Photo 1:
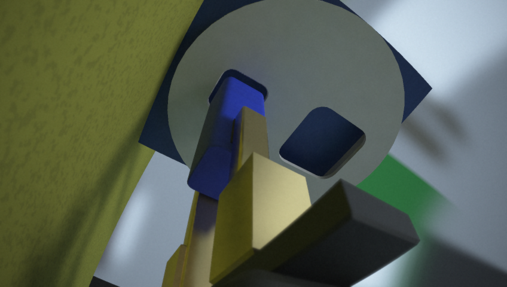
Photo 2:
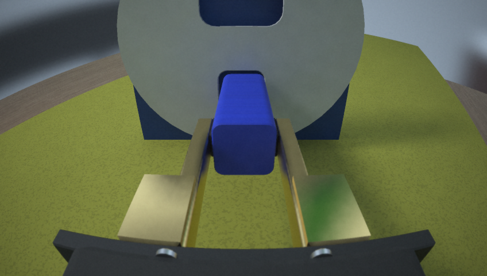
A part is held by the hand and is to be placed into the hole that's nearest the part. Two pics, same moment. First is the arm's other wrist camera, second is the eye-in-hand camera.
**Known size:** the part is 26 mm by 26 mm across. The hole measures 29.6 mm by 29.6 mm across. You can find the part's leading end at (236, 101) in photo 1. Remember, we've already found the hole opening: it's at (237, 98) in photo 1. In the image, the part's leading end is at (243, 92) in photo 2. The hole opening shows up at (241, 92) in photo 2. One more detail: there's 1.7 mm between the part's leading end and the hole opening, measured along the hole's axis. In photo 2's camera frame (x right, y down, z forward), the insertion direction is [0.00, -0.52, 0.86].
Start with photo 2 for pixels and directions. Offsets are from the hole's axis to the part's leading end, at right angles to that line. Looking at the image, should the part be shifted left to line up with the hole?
Yes

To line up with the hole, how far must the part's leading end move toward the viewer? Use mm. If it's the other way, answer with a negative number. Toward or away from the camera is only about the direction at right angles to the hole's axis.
-0.5
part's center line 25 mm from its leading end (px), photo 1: (233, 123)
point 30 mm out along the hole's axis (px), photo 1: (233, 123)
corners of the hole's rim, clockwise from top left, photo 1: (227, 65), (271, 90), (245, 126), (204, 105)
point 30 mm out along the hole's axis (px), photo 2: (240, 112)
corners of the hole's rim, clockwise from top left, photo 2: (217, 71), (264, 71), (263, 113), (219, 113)
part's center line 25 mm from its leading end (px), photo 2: (244, 108)
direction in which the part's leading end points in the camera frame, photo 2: [0.00, -0.52, 0.86]
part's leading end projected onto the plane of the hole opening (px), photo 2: (243, 92)
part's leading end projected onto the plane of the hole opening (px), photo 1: (236, 100)
